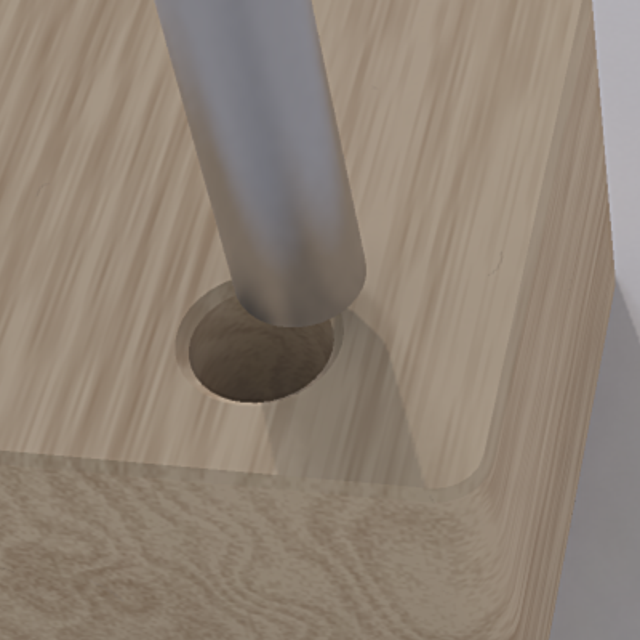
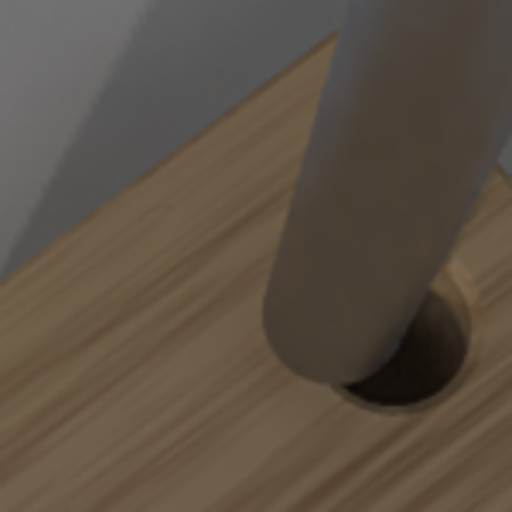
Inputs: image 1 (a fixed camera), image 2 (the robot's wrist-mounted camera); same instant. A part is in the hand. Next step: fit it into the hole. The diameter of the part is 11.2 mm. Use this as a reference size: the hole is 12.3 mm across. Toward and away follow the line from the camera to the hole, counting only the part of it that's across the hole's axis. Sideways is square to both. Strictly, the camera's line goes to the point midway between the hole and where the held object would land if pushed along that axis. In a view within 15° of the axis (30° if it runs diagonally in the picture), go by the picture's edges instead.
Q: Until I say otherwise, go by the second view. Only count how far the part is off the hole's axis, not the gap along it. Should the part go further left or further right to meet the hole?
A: right

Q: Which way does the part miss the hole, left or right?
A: left

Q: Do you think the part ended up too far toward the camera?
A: Yes

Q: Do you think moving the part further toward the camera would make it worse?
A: Yes
